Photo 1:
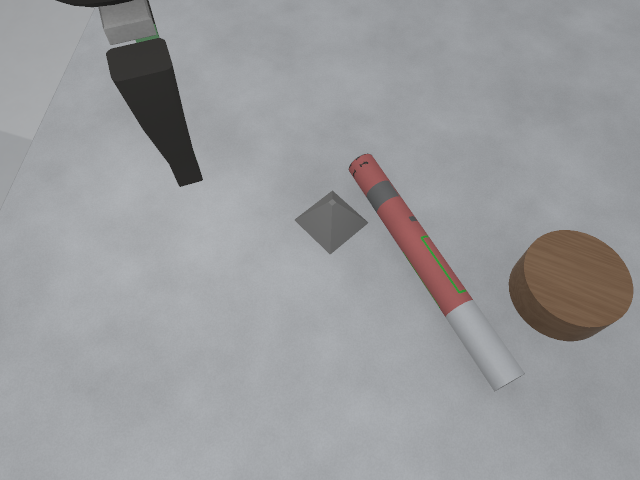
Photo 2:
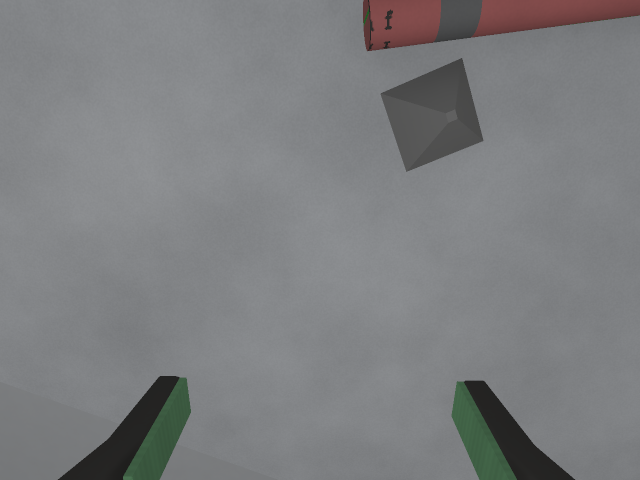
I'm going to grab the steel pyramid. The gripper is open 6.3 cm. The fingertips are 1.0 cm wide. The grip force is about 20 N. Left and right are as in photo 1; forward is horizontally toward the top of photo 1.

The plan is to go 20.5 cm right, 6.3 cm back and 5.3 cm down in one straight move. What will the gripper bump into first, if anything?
The cylinder
